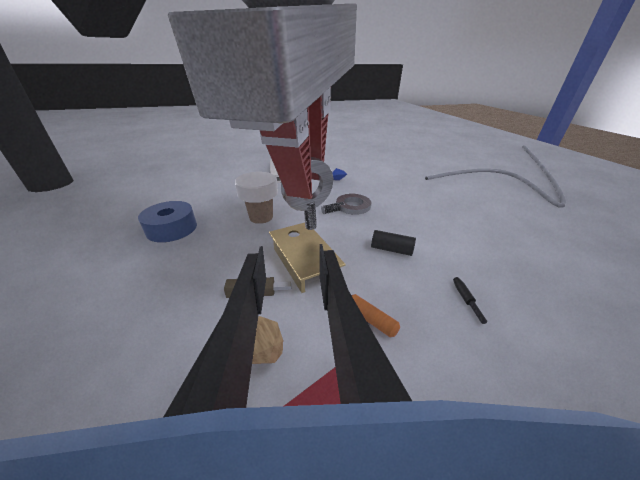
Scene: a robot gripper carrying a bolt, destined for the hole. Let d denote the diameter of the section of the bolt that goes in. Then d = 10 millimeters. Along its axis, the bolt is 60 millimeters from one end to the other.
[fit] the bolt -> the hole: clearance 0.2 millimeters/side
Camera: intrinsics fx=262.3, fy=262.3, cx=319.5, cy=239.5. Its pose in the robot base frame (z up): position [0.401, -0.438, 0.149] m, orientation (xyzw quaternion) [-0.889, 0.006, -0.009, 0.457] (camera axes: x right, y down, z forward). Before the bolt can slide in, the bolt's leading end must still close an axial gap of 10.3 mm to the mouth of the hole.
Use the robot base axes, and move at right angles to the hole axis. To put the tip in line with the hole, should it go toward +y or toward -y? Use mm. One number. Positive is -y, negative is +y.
-5

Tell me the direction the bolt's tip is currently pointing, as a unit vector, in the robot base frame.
[0.05, 0.11, -0.99]

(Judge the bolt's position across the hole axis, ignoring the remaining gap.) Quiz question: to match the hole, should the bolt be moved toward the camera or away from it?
Away from it

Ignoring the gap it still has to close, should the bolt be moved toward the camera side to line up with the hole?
No

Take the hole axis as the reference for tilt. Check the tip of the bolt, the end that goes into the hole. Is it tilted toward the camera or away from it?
Away from it

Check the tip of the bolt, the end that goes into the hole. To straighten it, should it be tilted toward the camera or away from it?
Toward the camera

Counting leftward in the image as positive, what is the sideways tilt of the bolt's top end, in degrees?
3°

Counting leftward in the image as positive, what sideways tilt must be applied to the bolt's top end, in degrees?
-3°
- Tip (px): (311, 226)
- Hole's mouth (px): (293, 233)
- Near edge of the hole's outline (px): (293, 237)
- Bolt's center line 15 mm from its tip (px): (309, 212)
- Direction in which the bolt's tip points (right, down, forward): [0.04, 0.74, 0.67]
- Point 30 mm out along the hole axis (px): (292, 203)
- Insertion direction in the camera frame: [-0.01, 0.81, 0.58]
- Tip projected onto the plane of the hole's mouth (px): (311, 236)
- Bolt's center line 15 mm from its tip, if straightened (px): (310, 211)
